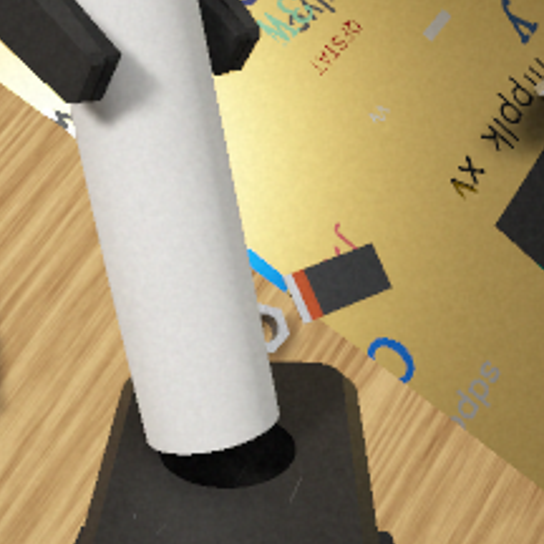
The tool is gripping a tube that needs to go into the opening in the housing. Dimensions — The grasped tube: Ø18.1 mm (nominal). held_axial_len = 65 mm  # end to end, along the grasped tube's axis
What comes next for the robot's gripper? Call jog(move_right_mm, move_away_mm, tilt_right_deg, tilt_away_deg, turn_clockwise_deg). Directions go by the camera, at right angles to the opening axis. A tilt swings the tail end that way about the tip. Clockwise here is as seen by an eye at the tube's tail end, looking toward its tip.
jog(1.9, -2.1, 11, -10, 0)
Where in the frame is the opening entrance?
(227, 448)
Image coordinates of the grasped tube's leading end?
(212, 424)
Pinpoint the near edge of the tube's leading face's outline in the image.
(210, 451)
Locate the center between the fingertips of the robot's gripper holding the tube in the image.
(173, 67)
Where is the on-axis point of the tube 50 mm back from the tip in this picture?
(132, 48)
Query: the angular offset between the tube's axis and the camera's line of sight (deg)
68°
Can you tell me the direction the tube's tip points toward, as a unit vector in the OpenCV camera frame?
[0.19, 0.94, 0.29]
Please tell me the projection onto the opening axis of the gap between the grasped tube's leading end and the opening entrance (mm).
2.4 mm
